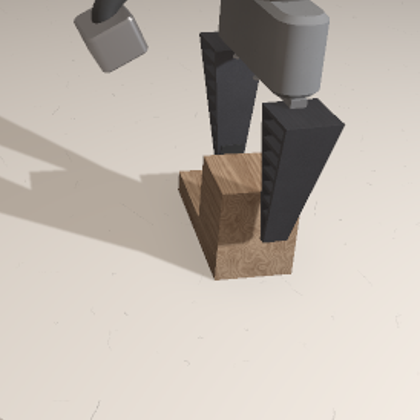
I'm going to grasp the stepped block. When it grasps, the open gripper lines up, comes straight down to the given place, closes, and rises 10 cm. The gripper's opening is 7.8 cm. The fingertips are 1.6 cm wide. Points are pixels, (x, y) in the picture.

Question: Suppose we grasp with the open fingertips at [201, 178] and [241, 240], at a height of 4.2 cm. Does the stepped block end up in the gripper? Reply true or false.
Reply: true
